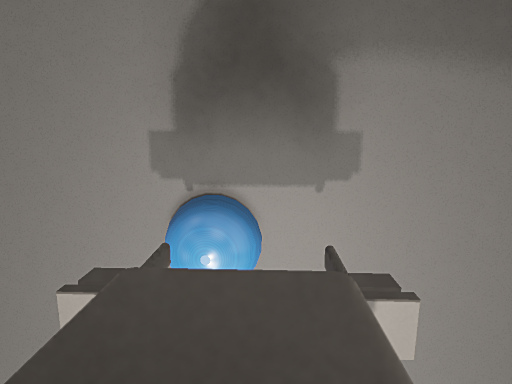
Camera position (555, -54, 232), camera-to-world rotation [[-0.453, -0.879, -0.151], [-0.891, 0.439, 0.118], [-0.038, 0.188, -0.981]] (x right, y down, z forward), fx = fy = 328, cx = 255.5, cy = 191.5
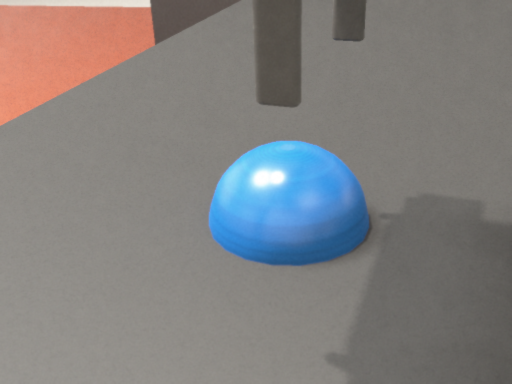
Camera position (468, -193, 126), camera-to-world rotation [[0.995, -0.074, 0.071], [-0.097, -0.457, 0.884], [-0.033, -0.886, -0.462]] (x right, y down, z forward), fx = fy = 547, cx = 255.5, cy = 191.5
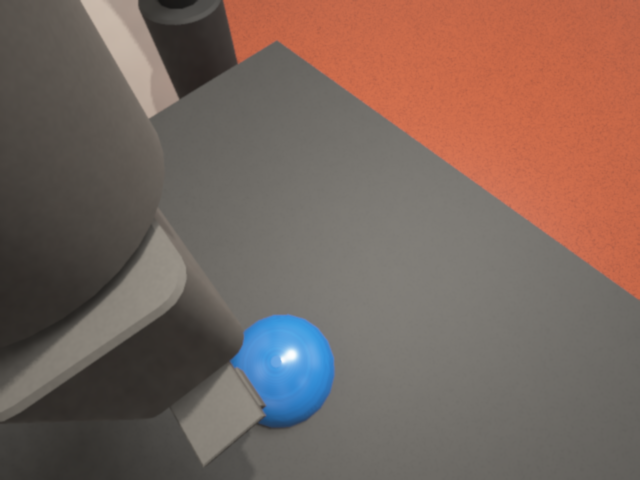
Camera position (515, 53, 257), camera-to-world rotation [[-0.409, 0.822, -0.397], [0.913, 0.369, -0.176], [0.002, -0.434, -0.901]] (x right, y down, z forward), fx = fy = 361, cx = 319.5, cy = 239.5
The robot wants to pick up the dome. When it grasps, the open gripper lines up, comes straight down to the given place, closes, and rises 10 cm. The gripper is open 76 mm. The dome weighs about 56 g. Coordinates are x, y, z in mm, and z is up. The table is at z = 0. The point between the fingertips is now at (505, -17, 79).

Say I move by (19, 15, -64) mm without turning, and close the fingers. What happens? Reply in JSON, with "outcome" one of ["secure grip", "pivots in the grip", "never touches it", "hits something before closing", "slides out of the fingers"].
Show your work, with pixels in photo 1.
Open fingertips: (165, 205) and (276, 206)
Their height above the table: 15 mm
Way in: clear.
The fingers overlap it by 11 mm from their tips.
They meet a corner or a slope.
That's too steep for friction to hold.
Answer: {"outcome": "slides out of the fingers"}

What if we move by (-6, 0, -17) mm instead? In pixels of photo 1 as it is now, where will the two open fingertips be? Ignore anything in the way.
(186, 251) and (324, 254)

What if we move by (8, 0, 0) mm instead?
(163, 240) and (317, 243)

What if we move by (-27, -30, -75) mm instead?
(255, 229) and (361, 231)

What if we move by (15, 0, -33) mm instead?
(175, 212) and (304, 213)
